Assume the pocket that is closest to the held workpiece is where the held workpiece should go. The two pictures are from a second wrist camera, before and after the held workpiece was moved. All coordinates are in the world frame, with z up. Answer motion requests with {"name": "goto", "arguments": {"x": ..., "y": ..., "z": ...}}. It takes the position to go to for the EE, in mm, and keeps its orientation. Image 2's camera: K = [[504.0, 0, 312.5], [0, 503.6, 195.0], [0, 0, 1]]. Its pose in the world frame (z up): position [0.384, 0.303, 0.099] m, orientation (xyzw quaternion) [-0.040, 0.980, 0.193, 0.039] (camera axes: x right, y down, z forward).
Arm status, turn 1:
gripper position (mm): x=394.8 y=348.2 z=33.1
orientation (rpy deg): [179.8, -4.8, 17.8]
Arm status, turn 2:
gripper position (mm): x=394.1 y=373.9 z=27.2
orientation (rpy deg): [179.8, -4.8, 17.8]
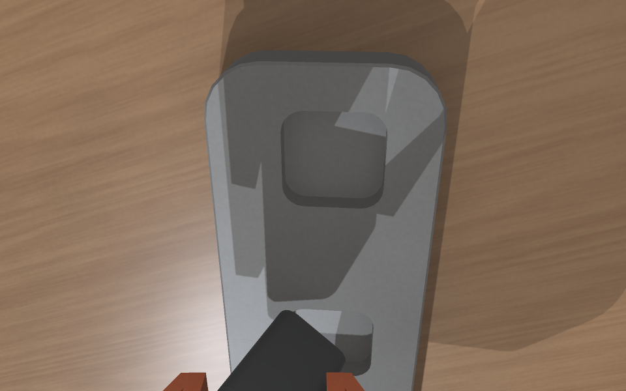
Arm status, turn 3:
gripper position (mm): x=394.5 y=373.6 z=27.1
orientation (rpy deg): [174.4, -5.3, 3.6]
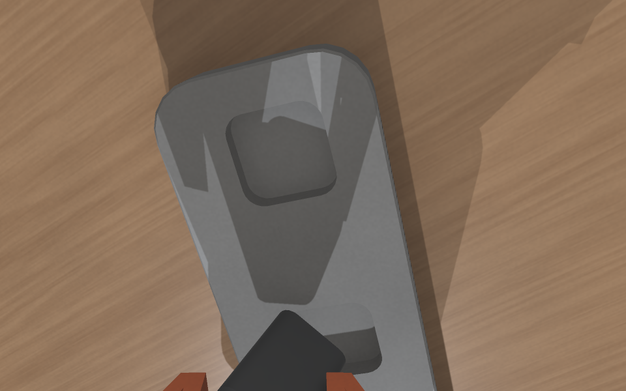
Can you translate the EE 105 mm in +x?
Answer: {"name": "goto", "arguments": {"x": 499.5, "y": 373.6, "z": 27.1}}
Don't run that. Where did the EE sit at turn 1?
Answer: x=394.8 y=348.2 z=33.1
